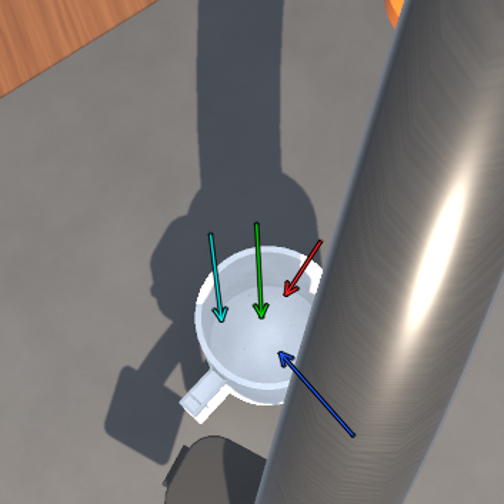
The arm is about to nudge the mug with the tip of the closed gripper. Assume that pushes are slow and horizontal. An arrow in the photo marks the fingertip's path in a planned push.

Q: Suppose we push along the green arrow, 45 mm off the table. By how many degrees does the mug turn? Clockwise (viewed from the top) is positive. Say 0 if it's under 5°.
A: 0
